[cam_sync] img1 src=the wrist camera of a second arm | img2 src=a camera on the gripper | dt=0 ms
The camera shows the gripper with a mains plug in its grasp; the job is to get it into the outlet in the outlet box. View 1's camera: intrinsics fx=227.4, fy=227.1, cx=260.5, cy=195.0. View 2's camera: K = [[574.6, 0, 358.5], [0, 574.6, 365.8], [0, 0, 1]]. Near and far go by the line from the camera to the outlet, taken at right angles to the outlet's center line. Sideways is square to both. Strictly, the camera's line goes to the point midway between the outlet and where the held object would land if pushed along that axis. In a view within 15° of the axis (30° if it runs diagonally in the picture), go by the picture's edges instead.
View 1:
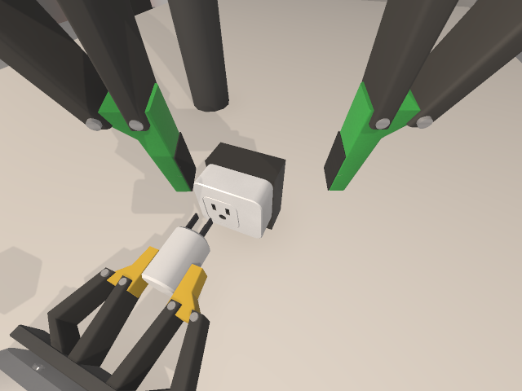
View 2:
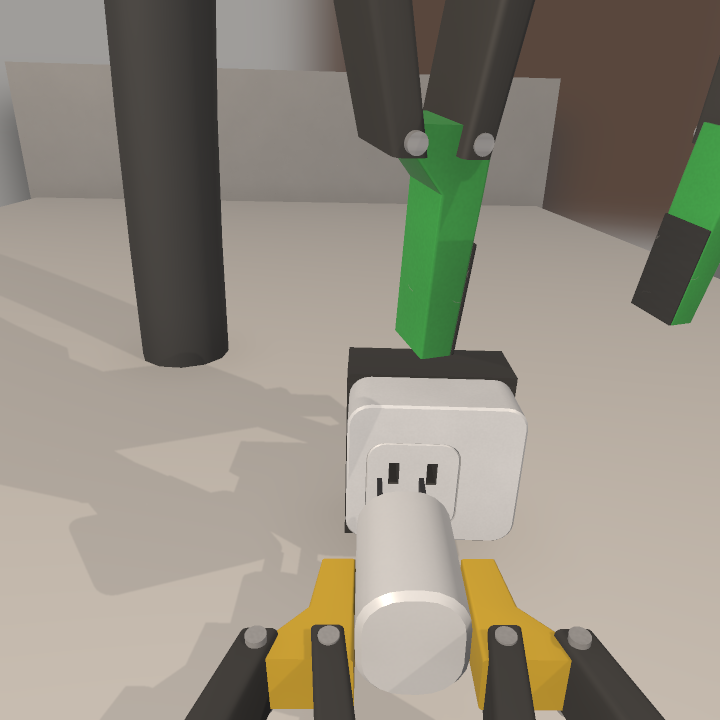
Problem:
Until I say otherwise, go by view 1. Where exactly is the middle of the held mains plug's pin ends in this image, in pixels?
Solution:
[206, 221]
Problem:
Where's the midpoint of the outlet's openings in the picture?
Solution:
[221, 213]
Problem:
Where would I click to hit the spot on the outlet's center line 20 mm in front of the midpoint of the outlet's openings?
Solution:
[209, 232]
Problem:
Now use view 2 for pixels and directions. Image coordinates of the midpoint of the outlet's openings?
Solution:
[411, 486]
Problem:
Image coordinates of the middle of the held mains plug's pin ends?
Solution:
[399, 499]
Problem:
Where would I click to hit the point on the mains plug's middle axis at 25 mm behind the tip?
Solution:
[404, 555]
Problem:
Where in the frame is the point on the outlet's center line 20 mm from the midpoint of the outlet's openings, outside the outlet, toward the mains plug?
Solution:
[416, 525]
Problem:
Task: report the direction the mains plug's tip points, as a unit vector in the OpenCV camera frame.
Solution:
[0.01, -0.39, 0.92]
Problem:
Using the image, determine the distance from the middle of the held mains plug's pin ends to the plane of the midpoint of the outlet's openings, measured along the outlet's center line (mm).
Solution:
14.3
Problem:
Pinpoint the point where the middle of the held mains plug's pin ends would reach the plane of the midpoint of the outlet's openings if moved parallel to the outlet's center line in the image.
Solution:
[397, 473]
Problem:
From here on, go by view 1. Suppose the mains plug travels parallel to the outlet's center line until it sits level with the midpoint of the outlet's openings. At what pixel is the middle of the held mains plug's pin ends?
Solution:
[215, 207]
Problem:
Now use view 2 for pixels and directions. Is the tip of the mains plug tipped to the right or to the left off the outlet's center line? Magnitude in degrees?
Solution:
0.1° left
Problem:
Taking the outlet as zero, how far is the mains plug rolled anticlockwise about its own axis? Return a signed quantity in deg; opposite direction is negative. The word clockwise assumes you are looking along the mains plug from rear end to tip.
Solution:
+1.9
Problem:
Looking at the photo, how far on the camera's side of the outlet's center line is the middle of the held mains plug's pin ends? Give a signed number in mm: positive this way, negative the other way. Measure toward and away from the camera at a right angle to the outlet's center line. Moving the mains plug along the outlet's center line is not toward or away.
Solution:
+5.7
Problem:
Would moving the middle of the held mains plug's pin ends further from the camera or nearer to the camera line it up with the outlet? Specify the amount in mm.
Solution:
5.7 mm further
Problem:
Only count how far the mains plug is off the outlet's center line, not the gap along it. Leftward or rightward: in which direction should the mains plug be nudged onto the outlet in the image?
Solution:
Rightward
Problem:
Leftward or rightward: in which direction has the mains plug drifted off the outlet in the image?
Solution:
Leftward
